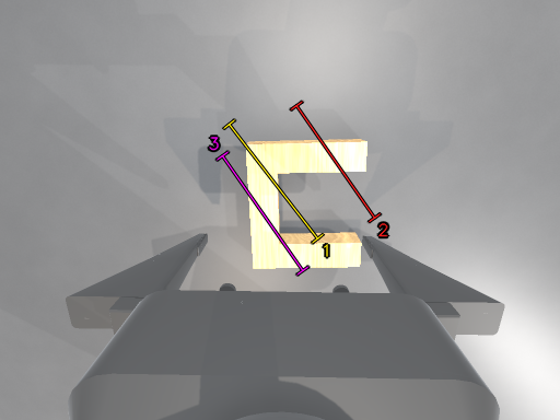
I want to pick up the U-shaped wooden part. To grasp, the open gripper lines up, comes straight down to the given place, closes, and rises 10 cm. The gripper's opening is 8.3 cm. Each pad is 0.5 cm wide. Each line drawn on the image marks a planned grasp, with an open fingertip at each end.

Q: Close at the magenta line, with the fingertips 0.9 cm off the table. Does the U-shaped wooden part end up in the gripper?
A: No
